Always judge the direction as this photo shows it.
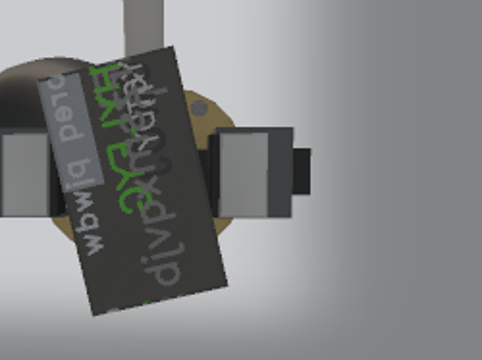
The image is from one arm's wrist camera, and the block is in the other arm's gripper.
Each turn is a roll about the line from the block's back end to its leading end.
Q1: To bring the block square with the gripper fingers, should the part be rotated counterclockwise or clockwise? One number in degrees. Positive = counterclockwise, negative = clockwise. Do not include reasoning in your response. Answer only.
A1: -13
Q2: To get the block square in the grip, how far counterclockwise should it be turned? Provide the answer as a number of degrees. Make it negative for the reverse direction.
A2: -13
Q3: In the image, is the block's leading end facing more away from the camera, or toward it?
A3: Toward
